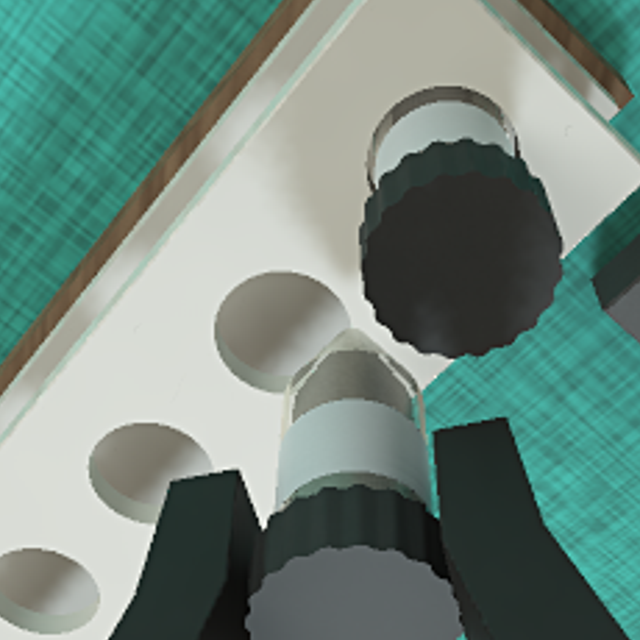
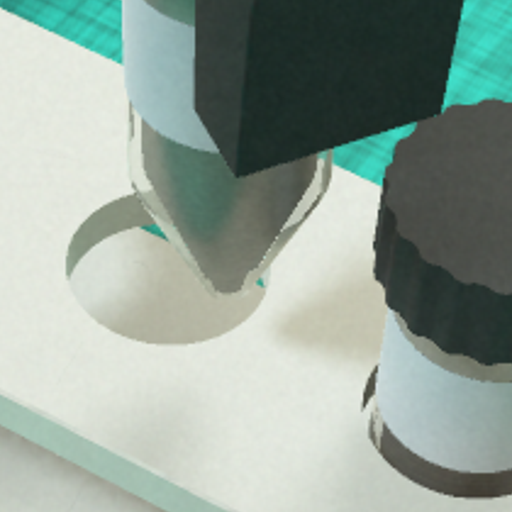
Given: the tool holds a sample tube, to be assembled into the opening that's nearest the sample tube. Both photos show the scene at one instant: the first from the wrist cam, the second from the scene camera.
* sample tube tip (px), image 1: [352, 342]
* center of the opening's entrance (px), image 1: [283, 335]
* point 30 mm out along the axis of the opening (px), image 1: [275, 438]
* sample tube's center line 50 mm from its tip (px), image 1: [353, 558]
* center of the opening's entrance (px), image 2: [168, 265]
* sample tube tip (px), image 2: [227, 282]
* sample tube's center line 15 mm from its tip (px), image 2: [229, 185]
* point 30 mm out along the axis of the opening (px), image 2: [178, 70]
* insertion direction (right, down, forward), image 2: [-0.08, 0.59, 0.80]
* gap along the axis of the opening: 10 mm
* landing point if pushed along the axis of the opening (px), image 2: [222, 340]
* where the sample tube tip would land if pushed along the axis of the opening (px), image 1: [352, 312]
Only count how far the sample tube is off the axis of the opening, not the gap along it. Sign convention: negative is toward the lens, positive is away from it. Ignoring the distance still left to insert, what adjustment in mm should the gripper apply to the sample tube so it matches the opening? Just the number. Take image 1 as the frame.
4
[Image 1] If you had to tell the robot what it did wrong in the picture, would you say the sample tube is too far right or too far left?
I'd say it's too far right.
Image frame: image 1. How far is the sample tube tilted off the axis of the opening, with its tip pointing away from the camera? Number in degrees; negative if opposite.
-2.2
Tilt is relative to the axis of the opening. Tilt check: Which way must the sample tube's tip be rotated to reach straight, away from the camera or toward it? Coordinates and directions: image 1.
The tip must be rotated 2.2° away from the camera.
